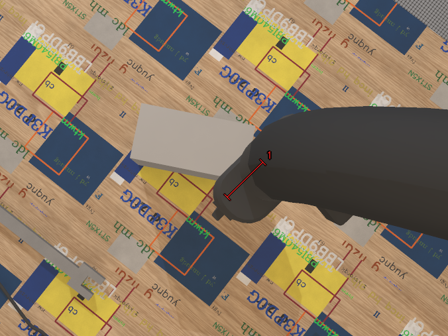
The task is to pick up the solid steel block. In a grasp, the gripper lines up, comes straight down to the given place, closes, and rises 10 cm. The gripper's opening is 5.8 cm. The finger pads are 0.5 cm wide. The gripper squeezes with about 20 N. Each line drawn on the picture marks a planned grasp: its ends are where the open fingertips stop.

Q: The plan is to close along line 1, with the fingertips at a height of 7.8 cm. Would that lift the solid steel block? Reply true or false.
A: false
